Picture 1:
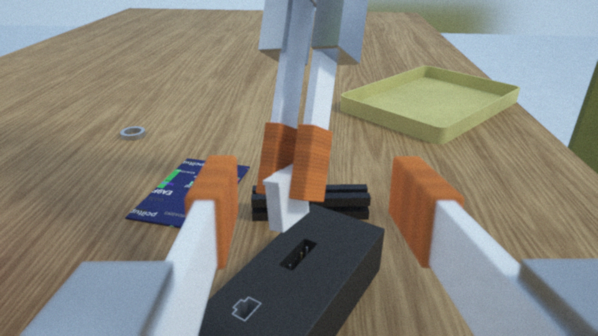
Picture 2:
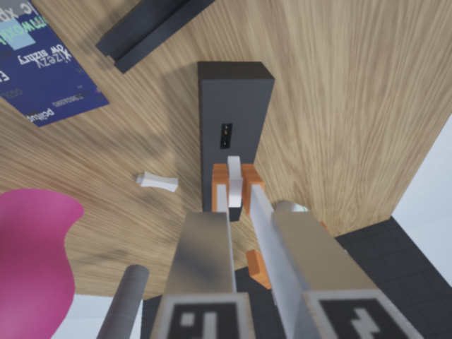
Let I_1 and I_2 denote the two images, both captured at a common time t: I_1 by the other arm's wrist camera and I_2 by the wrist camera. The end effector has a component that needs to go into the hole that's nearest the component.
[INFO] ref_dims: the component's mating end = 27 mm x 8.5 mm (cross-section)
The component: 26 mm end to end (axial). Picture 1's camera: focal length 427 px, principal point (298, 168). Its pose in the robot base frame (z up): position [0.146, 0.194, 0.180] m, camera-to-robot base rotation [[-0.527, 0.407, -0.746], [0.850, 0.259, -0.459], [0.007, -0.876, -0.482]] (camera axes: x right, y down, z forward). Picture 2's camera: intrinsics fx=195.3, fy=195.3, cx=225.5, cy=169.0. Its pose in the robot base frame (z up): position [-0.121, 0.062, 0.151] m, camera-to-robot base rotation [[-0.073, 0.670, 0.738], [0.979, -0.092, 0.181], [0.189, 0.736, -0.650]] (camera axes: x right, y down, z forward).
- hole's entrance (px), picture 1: (298, 253)
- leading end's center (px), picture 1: (290, 220)
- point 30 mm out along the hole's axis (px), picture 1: (299, 210)
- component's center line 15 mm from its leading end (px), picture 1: (287, 193)
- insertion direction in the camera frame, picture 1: [-0.01, 0.88, 0.48]
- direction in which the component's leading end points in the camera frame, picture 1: [0.07, 0.95, 0.30]
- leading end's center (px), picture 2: (232, 169)
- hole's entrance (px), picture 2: (226, 137)
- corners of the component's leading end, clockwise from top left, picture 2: (228, 156), (239, 156), (237, 181), (227, 181)
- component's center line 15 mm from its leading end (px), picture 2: (234, 182)
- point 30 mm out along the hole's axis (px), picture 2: (233, 161)
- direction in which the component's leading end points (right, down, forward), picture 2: [-0.03, -0.65, 0.76]
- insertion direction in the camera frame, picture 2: [-0.19, -0.74, 0.65]
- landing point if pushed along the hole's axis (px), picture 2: (226, 145)
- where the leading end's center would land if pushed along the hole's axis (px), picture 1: (290, 264)
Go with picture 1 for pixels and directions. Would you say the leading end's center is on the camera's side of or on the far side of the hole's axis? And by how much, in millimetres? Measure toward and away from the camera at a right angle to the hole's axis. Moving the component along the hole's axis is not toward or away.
8.8 mm to the camera's side
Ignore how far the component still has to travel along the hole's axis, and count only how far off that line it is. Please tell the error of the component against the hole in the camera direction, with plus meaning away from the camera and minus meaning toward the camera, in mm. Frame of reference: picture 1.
-8.8 mm
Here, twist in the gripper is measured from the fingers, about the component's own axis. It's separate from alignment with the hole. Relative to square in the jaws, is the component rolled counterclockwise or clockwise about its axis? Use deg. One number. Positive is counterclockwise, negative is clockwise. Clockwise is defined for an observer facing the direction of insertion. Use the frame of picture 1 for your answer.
1.0
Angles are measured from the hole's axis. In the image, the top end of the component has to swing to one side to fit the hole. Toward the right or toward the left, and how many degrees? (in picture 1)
Toward the right, 4.3°
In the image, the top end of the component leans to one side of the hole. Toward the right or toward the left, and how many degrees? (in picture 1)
Toward the left, 4.3°
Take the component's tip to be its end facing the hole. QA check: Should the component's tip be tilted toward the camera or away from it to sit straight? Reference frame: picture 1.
The tip should be tilted 11.2° away from the camera.
